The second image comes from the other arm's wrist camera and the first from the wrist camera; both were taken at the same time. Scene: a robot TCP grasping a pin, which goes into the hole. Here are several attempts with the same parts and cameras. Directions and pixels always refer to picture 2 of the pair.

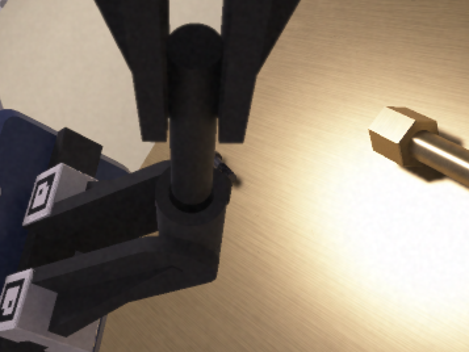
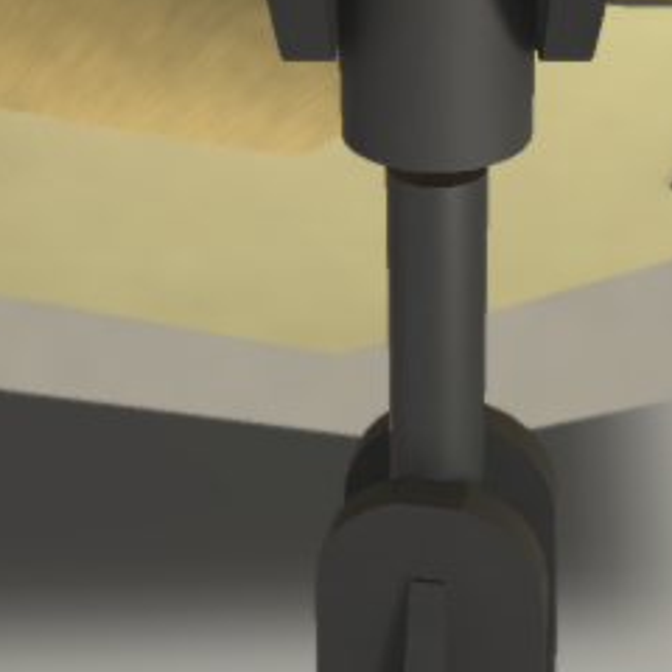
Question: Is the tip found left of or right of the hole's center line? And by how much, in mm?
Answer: 0.0 mm

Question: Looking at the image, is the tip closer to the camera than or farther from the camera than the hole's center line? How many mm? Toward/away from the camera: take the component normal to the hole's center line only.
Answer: 0.0 mm

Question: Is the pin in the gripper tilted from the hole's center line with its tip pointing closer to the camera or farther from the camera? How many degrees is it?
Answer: 0°
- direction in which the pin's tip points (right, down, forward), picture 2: [0.00, -0.89, -0.45]

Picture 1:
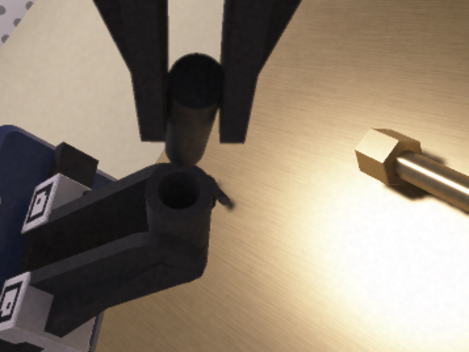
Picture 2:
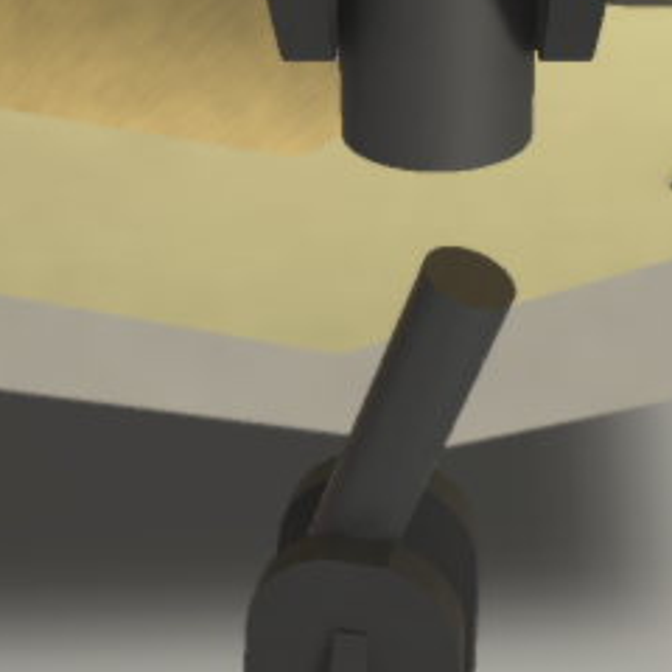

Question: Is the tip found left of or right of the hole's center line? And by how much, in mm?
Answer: 2.8 mm right

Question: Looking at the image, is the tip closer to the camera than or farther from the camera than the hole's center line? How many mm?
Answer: 0.8 mm farther

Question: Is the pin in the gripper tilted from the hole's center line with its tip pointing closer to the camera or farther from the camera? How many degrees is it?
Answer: 6° closer
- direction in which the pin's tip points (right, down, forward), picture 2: [0.33, -0.80, -0.50]

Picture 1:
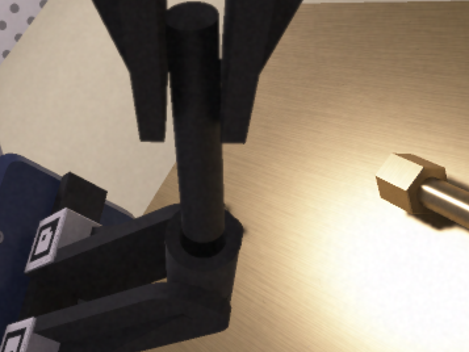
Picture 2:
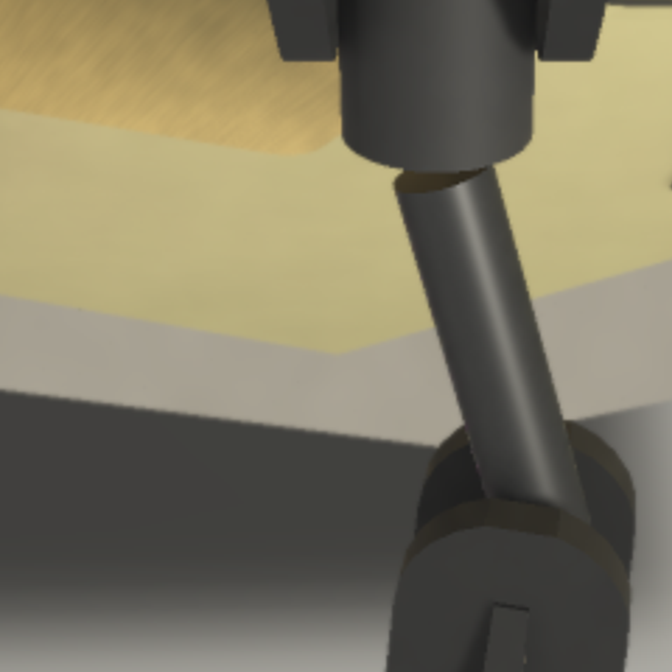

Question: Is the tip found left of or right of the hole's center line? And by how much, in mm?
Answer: 0.4 mm right

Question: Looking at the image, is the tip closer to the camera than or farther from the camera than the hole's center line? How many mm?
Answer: 0.1 mm closer

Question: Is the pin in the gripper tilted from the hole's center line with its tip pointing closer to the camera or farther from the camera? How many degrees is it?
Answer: 6° farther
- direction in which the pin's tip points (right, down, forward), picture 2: [-0.26, -0.91, -0.33]

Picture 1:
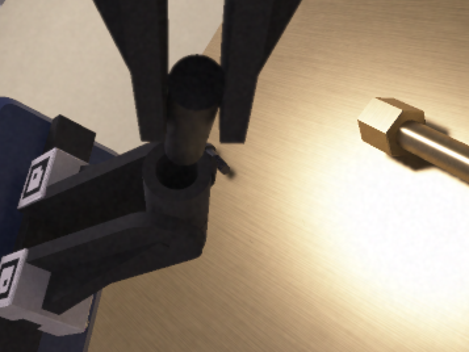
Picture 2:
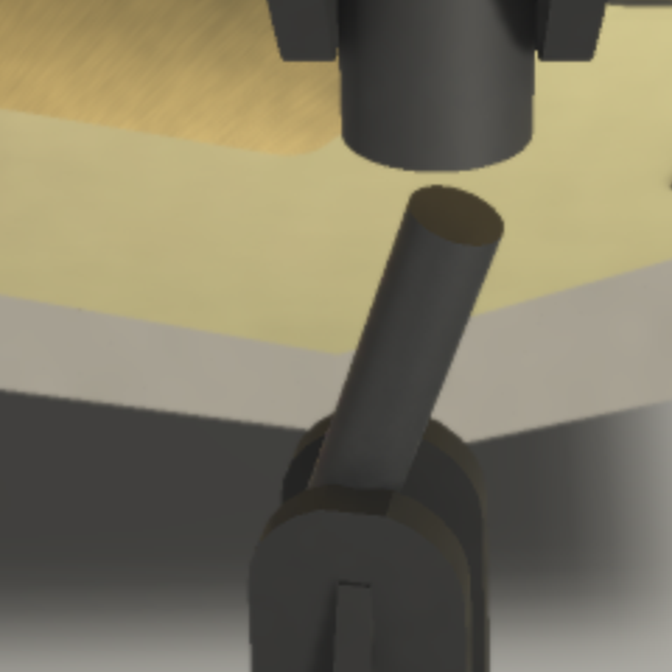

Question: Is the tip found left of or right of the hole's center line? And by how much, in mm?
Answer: 1.6 mm right

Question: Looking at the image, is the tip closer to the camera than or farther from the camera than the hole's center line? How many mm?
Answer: 1.4 mm farther

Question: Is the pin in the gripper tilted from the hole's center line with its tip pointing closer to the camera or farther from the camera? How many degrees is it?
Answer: 5° closer
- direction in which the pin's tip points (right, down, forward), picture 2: [0.29, -0.81, -0.51]

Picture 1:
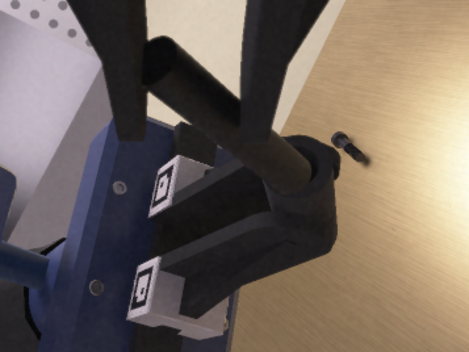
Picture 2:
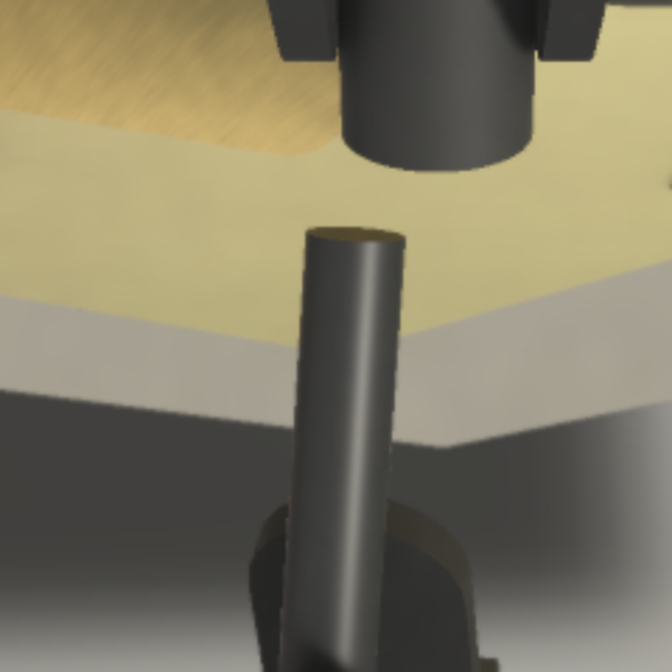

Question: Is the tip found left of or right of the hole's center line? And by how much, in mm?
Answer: 6.8 mm left

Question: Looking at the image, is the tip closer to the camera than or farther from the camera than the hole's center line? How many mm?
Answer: 0.9 mm farther

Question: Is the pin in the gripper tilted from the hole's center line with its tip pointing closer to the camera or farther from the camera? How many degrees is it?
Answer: 20° farther
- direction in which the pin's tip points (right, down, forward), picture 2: [0.07, -0.99, -0.10]

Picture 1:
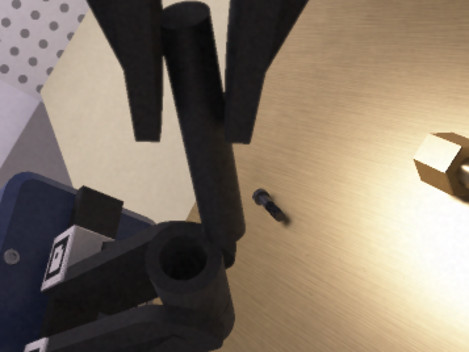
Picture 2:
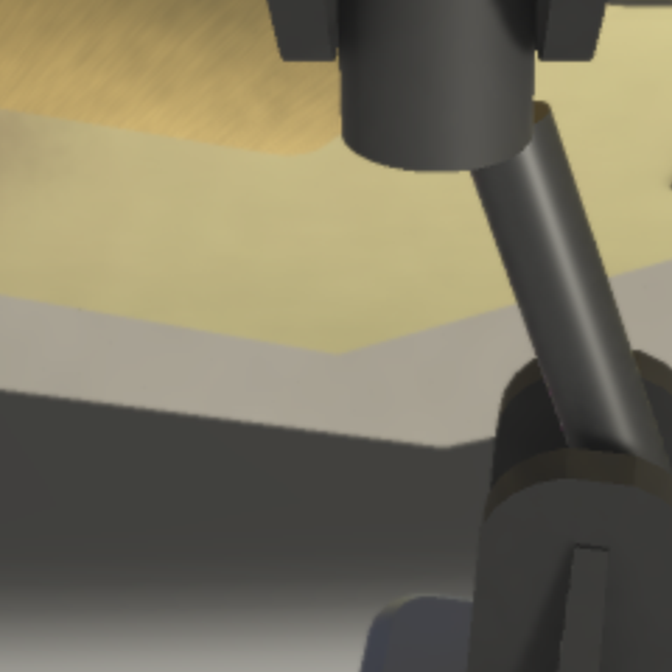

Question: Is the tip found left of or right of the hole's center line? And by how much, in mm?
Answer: 5.6 mm right

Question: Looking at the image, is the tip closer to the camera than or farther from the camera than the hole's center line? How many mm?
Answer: 7.9 mm farther

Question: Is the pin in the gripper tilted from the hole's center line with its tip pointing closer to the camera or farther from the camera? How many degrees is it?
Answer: 6° farther
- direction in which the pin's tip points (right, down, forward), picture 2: [-0.33, -0.89, -0.33]
